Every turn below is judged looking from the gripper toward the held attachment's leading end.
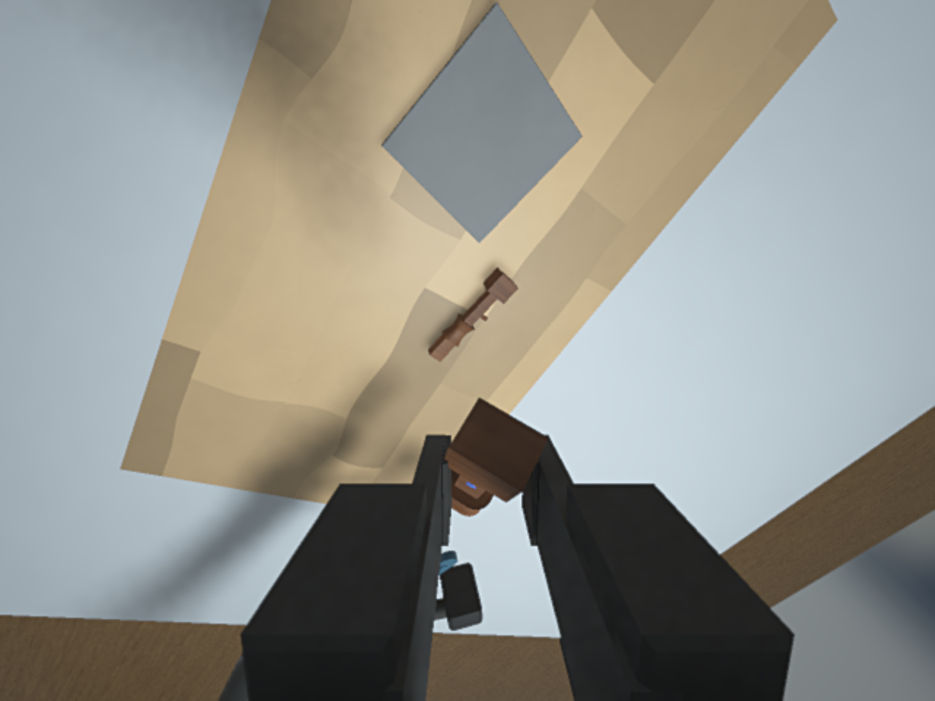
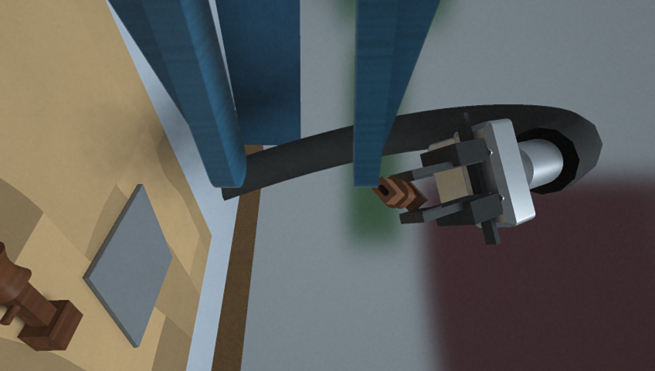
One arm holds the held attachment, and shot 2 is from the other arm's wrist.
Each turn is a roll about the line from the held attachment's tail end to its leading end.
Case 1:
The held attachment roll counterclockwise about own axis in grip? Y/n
No
